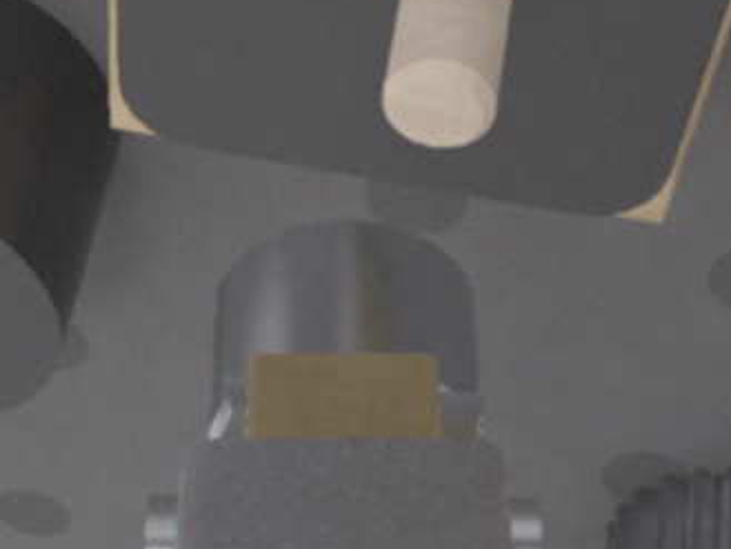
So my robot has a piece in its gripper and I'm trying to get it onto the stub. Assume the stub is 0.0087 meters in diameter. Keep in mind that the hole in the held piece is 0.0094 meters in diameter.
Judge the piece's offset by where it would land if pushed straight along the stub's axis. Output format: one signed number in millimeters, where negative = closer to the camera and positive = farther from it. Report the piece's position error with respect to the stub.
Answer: 0.7

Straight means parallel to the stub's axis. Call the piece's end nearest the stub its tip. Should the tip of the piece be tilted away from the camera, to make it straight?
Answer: No

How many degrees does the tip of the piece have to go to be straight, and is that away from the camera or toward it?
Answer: 2°, toward the camera

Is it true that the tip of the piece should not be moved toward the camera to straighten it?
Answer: No

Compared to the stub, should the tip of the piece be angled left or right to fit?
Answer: Right.

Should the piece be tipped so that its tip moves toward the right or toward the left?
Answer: Its tip should move toward the right.

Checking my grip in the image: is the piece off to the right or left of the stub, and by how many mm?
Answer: Left, 4.2 mm

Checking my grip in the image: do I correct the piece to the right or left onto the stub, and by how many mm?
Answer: Right, 4.2 mm
